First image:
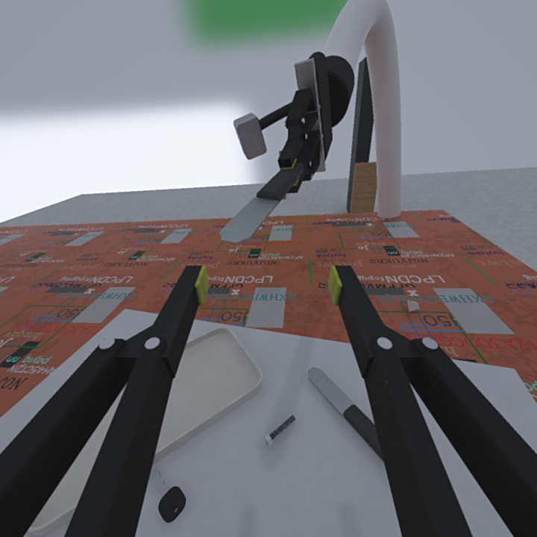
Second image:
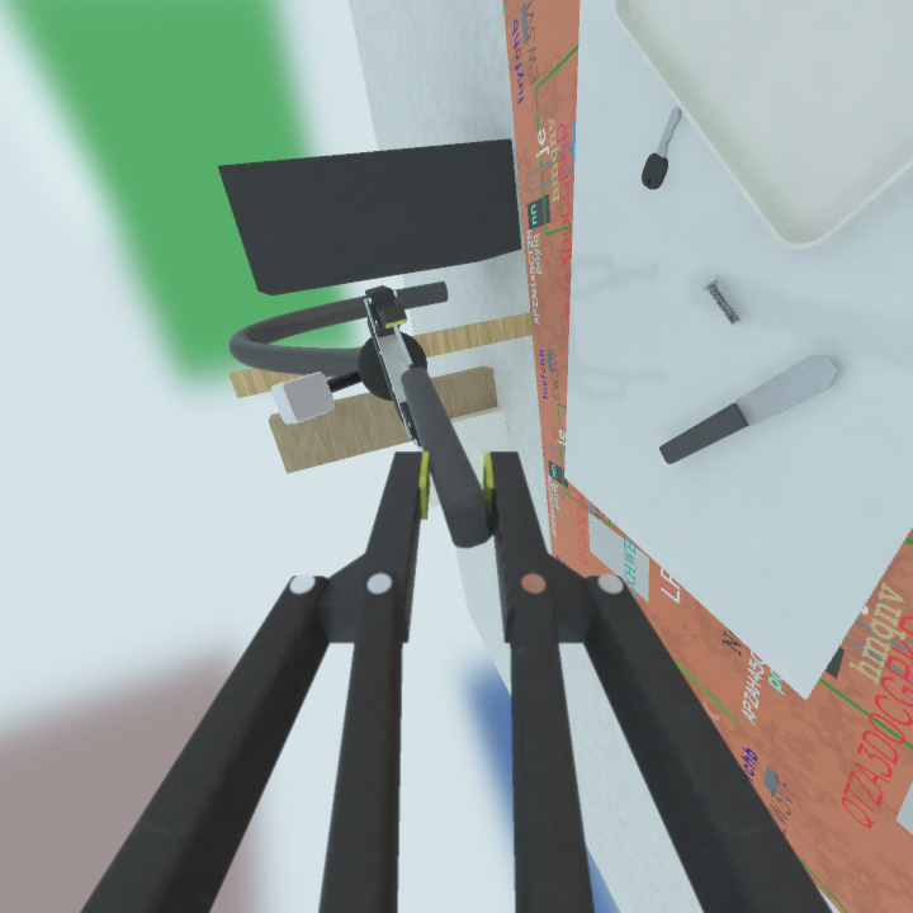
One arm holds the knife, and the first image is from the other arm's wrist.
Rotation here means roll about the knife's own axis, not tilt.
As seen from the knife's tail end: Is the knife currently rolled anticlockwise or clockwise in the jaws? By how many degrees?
Anticlockwise, 12°

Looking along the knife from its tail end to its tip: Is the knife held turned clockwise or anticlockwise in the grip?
Anticlockwise

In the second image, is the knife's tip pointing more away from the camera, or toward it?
Away

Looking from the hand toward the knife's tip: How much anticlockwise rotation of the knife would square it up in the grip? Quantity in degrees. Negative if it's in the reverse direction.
-12
